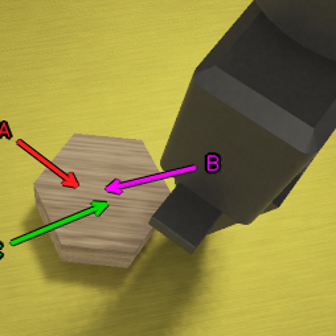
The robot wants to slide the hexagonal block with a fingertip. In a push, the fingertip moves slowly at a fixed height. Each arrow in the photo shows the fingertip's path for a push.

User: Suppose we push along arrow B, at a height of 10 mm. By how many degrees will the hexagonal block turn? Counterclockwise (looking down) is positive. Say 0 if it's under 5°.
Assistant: 23
